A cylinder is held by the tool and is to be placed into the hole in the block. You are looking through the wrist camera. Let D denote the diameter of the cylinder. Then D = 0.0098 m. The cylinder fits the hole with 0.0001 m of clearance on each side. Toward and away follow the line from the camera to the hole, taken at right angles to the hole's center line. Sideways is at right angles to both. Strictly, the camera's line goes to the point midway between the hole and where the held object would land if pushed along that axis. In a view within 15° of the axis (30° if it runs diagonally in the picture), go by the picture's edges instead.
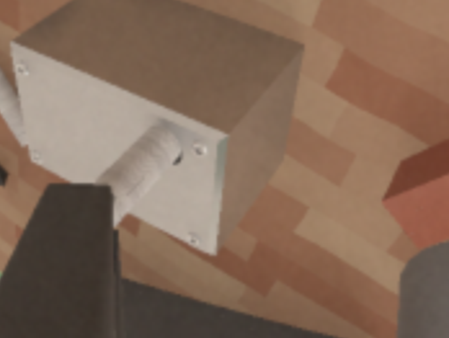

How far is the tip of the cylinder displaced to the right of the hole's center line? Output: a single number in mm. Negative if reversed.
-1.1
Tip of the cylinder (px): (162, 142)
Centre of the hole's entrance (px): (164, 148)
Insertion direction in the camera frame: [0.52, -0.56, 0.65]
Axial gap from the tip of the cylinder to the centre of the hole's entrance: 0.2 mm
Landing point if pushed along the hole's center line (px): (163, 142)
